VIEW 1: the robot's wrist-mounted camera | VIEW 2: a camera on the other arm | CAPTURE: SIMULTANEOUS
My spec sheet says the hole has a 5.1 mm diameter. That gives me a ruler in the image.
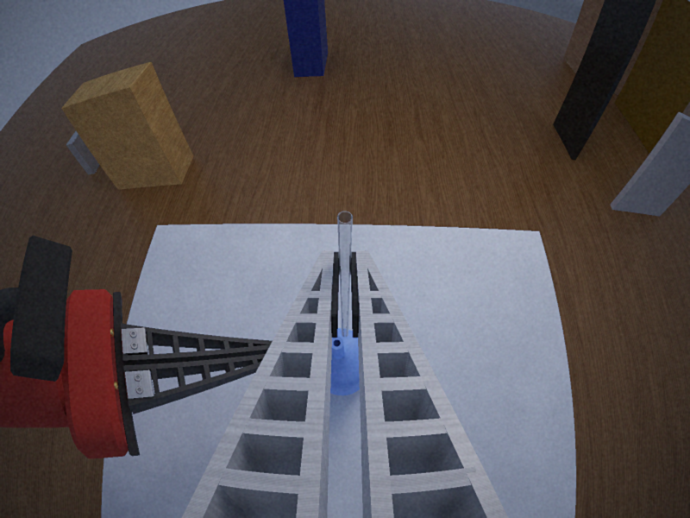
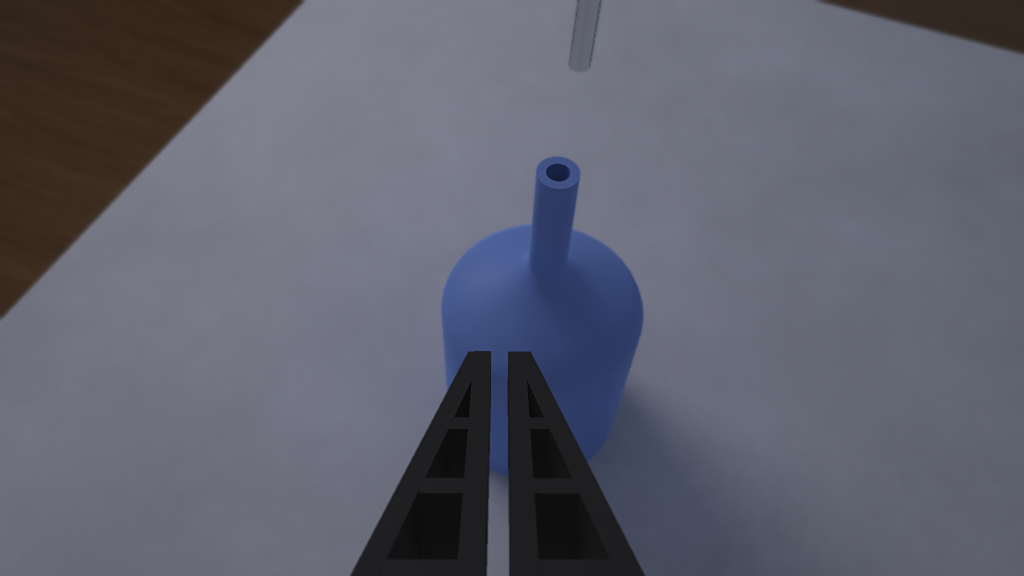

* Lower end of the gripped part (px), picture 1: (345, 333)
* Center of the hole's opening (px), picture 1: (336, 343)
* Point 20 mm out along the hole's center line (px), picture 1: (335, 335)
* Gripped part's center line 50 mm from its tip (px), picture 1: (345, 306)
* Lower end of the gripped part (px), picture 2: (579, 64)
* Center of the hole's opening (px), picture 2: (558, 172)
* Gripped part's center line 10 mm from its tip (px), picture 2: (586, 19)
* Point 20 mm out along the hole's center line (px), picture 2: (567, 98)
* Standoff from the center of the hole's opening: 23.3 mm
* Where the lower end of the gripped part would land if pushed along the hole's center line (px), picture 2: (568, 152)
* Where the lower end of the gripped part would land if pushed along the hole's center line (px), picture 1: (345, 343)
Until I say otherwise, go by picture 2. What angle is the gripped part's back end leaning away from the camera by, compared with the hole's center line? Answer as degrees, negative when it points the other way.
+1.3
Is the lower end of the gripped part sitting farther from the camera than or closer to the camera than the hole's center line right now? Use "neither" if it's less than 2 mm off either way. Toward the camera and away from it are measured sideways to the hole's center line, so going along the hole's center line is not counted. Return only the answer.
Farther
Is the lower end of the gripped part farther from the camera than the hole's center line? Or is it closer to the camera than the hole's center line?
Farther
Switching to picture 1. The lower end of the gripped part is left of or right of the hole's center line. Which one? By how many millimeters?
Right, 6.3 mm
